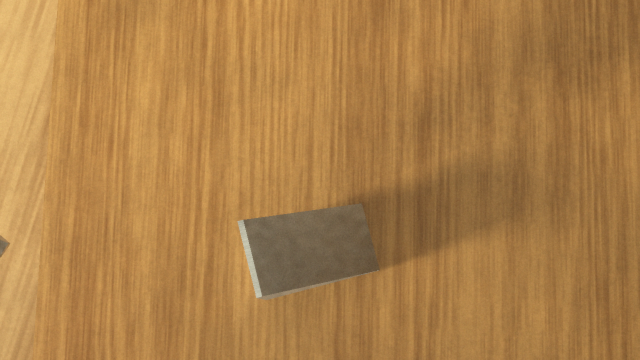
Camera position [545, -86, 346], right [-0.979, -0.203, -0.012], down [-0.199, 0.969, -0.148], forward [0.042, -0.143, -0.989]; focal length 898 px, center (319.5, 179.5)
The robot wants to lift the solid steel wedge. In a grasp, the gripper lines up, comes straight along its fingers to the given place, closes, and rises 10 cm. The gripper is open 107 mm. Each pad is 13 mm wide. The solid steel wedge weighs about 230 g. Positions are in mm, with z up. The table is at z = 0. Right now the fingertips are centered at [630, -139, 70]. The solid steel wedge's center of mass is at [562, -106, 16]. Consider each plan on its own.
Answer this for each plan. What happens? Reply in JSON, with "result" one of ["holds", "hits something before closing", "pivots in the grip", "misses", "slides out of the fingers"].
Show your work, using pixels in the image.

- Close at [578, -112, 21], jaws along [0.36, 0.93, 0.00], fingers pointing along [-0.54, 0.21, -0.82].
Open fingertips: [175, 352] and [337, 105]
Their height above the table: 21 mm
Way in: clear.
The fingers overlap it by 15 mm from their tips.
They meet a corner or a slope.
That's too steep for friction to hold.
Answer: {"result": "slides out of the fingers"}

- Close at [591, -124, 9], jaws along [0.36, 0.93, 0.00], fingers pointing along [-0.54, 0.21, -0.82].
Open fingertips: [154, 312] and [310, 76]
Their height above the table: 9 mm
Way in: clear.
Between the pads: nothing. They close 10 mm to the side of it.
Answer: {"result": "misses"}
